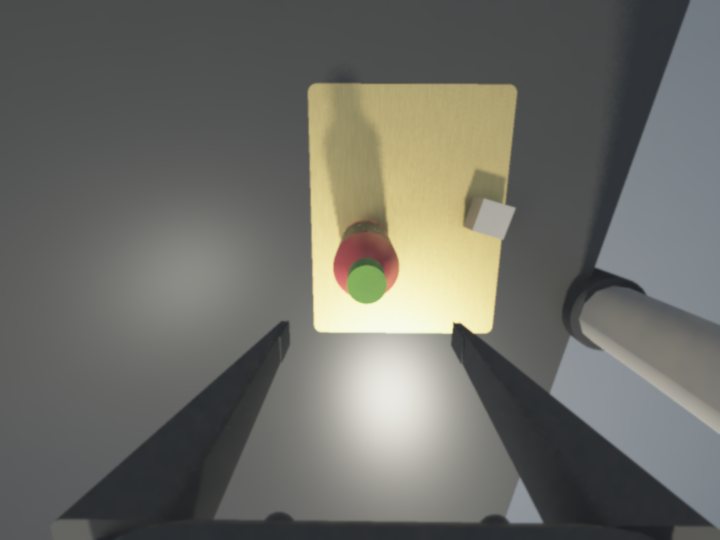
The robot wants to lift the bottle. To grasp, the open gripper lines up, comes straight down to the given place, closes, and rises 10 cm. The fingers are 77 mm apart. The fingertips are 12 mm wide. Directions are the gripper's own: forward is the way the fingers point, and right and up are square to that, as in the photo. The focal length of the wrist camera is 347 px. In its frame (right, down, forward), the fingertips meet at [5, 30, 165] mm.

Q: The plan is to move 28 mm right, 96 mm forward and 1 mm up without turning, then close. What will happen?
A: A finger hits the bottle on the way in.
